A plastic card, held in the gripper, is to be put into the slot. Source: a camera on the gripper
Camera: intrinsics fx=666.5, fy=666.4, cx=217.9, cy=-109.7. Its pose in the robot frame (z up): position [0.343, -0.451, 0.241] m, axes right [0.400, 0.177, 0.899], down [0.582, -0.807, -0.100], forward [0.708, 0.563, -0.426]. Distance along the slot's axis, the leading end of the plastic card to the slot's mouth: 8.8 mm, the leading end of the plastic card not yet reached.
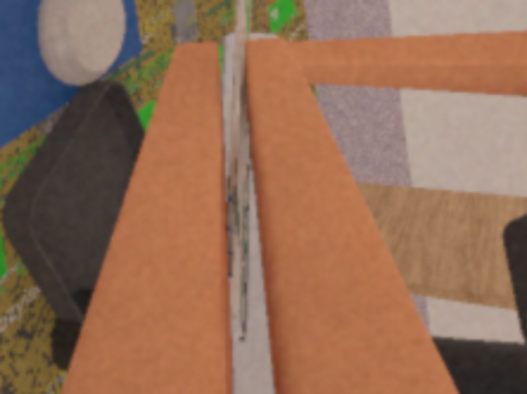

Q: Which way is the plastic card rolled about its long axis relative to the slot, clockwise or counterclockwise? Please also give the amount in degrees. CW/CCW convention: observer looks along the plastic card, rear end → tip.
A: 0°

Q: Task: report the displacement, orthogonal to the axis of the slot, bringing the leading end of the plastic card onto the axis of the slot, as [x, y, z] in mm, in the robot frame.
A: [0.0, 0.1, 0.0]

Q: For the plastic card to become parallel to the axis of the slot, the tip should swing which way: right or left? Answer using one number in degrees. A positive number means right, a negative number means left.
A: 0

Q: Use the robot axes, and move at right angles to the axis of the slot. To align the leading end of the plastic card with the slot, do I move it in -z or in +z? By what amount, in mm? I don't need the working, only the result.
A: 0.0 mm

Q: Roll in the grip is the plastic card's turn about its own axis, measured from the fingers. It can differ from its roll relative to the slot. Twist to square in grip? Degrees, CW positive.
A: -6°

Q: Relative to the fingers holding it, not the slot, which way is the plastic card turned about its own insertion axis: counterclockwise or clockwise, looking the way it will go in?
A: Clockwise

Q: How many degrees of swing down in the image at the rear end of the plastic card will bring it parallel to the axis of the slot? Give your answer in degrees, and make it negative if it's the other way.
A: 0

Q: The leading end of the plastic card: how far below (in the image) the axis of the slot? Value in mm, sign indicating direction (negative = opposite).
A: 0.1
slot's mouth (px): (246, 202)
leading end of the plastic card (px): (245, 194)
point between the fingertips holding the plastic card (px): (233, 83)
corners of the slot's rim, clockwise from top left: (246, 94), (252, 94), (245, 334), (238, 334)
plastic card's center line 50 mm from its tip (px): (242, 123)
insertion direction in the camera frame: [0.04, 0.60, 0.80]
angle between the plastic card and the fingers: 47°
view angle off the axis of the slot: 12°
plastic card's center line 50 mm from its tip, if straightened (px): (243, 125)
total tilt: 0°
